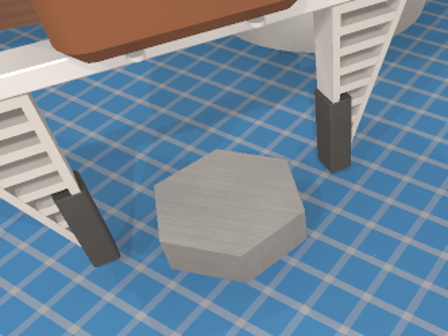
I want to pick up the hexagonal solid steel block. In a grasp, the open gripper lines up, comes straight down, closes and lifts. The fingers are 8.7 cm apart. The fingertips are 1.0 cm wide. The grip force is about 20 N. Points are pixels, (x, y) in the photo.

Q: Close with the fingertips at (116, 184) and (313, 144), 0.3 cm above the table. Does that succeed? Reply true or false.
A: false
